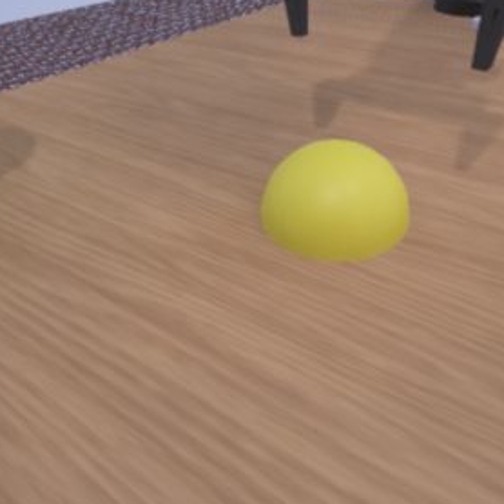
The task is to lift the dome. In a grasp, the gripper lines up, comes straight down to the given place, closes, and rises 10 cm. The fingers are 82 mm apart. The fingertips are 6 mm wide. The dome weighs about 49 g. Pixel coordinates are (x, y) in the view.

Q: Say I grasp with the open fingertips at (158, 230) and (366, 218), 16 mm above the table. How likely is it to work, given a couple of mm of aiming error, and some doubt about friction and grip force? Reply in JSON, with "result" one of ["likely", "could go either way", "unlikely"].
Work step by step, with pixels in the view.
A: Way in: a finger hits the dome at (366, 204).
Answer: {"result": "unlikely"}
